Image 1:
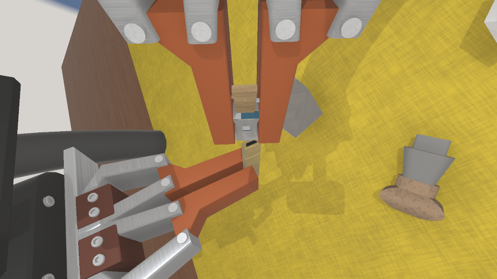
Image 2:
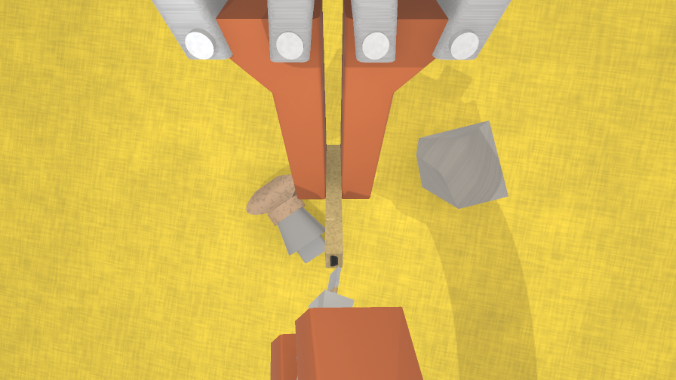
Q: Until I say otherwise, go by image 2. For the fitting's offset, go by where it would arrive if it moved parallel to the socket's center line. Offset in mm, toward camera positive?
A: 1.7 mm
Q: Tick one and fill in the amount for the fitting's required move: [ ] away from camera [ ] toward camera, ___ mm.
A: Away from camera, 1.7 mm
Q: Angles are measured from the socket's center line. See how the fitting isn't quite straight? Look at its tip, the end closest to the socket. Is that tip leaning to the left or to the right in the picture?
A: Right
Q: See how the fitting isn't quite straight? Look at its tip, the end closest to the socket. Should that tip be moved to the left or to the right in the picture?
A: Left
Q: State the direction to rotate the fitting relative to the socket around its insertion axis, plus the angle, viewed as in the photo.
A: counterclockwise, 24°
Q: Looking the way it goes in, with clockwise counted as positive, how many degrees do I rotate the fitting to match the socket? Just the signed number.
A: -24
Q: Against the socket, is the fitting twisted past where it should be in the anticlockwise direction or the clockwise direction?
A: clockwise
